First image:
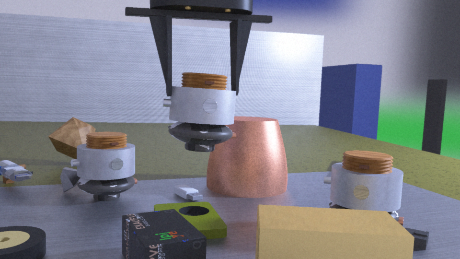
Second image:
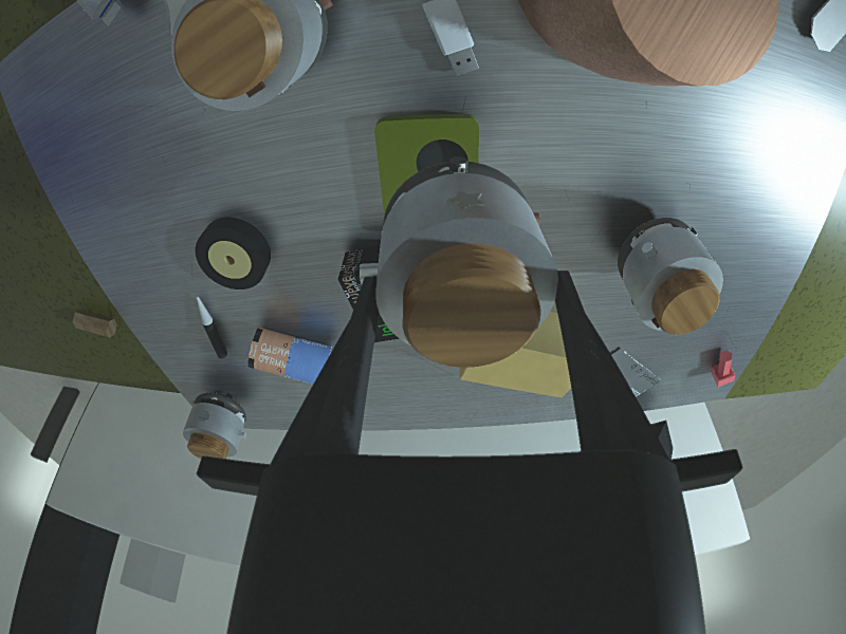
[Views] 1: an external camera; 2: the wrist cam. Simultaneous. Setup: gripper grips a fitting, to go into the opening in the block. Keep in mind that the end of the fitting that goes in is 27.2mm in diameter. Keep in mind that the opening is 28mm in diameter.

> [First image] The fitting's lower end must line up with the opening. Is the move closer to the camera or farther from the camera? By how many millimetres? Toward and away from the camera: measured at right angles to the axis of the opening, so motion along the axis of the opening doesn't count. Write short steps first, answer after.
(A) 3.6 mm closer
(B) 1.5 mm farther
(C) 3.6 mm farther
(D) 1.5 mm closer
The first image: leading end at [199, 149], opening at [194, 210]
The second image: leading end at [454, 209], opening at [442, 163]
Let g be the gap along the axis, d the offset away from the first image's camera, and s the offset to the right in the first image
s ≈ 3.6 mm
In the first image it looks 54.1 mm out along the axis: 0.95 g + 0.32 d = 54.1
In the second image it looks 19.7 mm out along the axis: 0.4 g - 0.9 d + 0.19 s = 19.7
Solving: g = 55.7 mm, d = 3.6 mm
Final answer: A
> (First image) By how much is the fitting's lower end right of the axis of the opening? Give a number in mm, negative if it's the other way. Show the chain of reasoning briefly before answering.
Leading end at [199, 149], opening at [194, 210]
Gap along the axis ≈ 55.8 mm
Pushed straight in, it lands at [197, 209]
Its miss has a component of 3.9 px right
Scale that way ≈ 1.09 px/mm
Offset = 3.9 / 1.09 = 3.6 mm
Final answer: 3.6
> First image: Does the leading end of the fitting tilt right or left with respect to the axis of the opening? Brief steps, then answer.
Leading end at [199, 149]
50 mm back along its center line: [203, 94]
If it were straight, that would be at [201, 94]
The difference has a component of 2.4 px right
At about 1.12 px/mm, that's 2.4 / 1.12 = 2.1 mm
Its back end leans asin(2.1 / 50) = 2° that way, so its leading end points left
Final answer: left
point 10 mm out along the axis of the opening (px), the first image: [194, 200]
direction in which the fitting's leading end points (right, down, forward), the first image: [-0.08, 0.99, 0.09]
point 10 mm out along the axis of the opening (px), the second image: [442, 171]
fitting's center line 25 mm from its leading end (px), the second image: [460, 243]
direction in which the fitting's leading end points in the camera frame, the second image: [-0.02, -0.70, 0.71]
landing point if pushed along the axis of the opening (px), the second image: [450, 158]
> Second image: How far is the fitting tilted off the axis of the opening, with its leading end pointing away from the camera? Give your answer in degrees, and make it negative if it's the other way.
0
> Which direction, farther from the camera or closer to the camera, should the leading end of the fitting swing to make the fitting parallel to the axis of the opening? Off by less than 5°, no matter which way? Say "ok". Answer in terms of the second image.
ok
